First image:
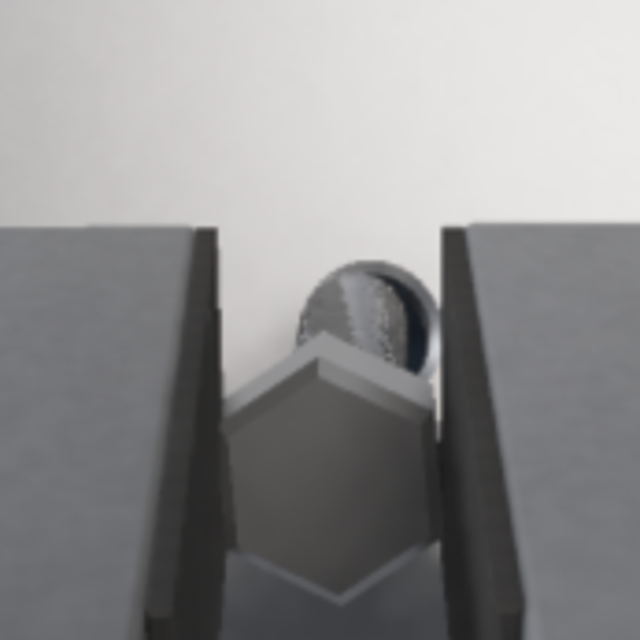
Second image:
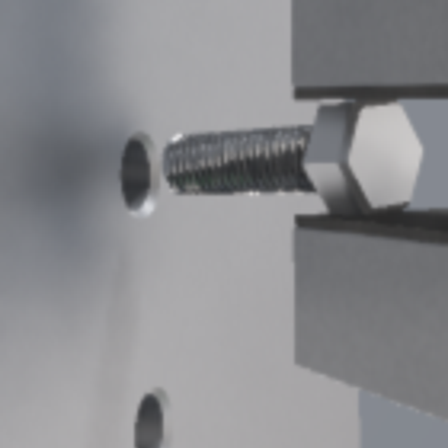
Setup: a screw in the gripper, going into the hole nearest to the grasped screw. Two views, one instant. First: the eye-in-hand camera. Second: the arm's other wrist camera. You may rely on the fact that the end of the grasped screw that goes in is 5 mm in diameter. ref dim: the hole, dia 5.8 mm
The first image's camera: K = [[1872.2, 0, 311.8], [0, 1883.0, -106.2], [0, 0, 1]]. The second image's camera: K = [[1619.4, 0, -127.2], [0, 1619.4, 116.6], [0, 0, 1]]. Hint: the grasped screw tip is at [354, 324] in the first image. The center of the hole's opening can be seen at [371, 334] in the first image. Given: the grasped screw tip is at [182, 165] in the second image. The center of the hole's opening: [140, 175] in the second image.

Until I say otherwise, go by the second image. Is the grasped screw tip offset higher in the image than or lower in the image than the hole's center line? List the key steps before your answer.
Leading end at [182, 165], hole at [140, 175]
Gap along the axis ≈ 3.5 mm
Pushed straight in, it lands at [141, 165]
Its miss has a component of 10.1 px up in the image
Scale that way ≈ 12.56 px/mm
Offset = 10.1 / 12.56 = 0.8 mm
Answer: Higher
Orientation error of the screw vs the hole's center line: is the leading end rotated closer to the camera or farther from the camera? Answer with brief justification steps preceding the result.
If it were straight, the screw would be seen about 65° from end-on
It's seen about 44° from end-on
Its rear end leans 65 - 44 = 21° closer to the camera, so its leading end points farther from the camera
Answer: Farther
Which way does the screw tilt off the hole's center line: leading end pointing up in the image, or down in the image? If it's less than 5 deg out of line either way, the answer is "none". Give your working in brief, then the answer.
Leading end at [182, 165]
10 mm back along its center line: [279, 160]
If it were straight, that would be at [305, 165]
The difference has a component of 4.6 px up in the image
At about 13.51 px/mm, that's 4.6 / 13.51 = 0.3 mm
Its rear end leans asin(0.3 / 10) = 2° that way, so its leading end points down in the image
Answer: none
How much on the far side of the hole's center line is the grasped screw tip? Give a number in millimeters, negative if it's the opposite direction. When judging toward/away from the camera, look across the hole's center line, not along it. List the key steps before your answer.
Leading end at [182, 165], hole at [140, 175]
Gap along the axis ≈ 3.5 mm
Pushed straight in, it lands at [141, 165]
Its miss has a component of 0.8 px farther from the camera
Scale that way ≈ 5.73 px/mm
Offset = 0.8 / 5.73 = 0.1 mm
Answer: +0.1
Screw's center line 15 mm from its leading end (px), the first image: [336, 440]
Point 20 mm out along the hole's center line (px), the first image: [375, 295]
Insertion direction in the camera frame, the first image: [0.02, 0.29, 0.96]
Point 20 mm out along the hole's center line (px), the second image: [391, 176]
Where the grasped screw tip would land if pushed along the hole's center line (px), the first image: [354, 330]
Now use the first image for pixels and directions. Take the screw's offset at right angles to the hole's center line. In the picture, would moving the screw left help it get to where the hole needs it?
No
